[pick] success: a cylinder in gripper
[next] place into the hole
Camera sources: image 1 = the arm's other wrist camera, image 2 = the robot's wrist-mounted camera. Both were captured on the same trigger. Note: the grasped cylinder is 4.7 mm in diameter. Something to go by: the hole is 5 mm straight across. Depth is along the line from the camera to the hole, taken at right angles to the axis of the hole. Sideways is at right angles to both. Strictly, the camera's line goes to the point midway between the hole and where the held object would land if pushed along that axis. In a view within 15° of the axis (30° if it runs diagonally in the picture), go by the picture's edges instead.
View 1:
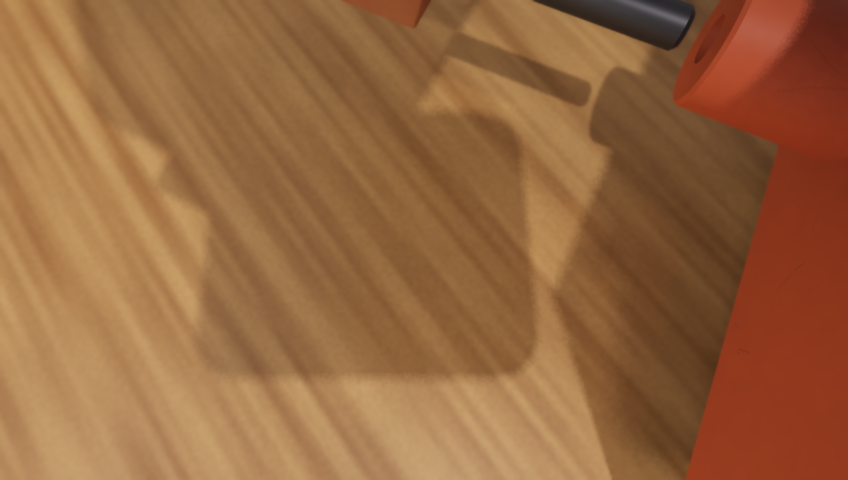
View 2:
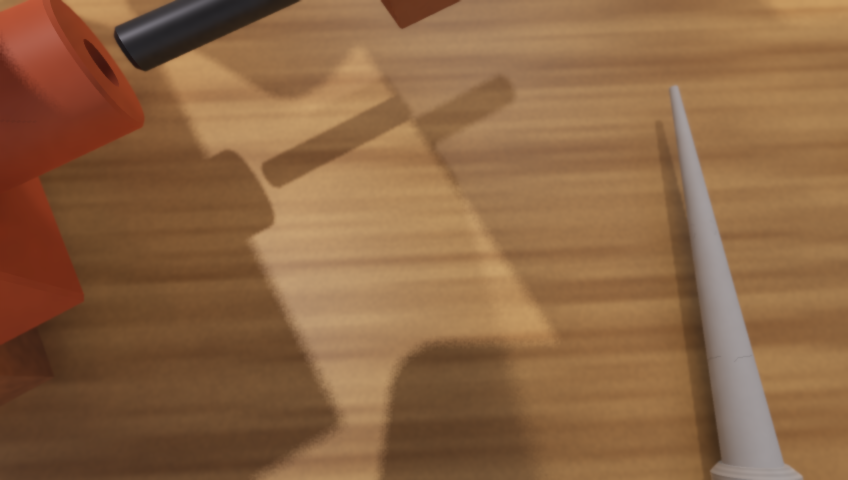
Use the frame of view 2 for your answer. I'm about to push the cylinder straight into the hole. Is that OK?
Yes. It's lined up and straight, so push it straight in.
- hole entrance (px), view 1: (709, 39)
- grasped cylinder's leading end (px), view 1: (685, 30)
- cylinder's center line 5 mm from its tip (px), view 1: (639, 13)
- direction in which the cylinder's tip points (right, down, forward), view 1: [0.90, 0.41, -0.12]
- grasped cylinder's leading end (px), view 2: (125, 51)
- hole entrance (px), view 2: (101, 63)
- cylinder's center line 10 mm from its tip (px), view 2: (216, 11)
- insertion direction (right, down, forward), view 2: [-0.86, 0.49, -0.16]
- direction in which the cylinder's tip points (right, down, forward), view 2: [-0.86, 0.49, -0.15]
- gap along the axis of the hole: 2.6 mm
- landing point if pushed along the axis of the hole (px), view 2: (101, 62)
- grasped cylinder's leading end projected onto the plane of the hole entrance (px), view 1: (709, 39)
